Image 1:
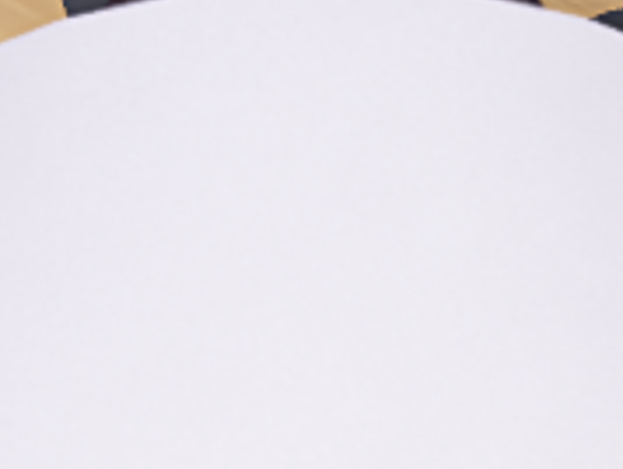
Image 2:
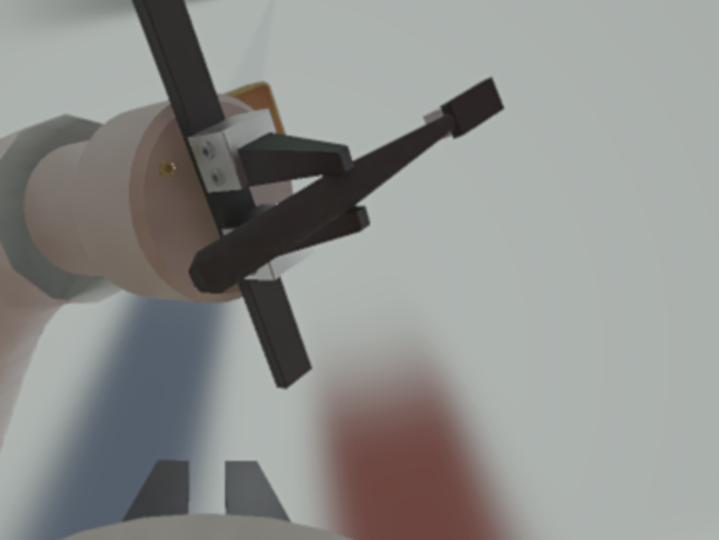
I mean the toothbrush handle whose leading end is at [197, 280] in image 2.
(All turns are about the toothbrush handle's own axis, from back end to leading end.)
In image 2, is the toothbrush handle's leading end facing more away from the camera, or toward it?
toward

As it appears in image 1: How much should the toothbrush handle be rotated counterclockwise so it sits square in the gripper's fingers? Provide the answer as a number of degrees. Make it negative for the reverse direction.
+12

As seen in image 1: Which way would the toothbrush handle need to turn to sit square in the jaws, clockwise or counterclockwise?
counterclockwise
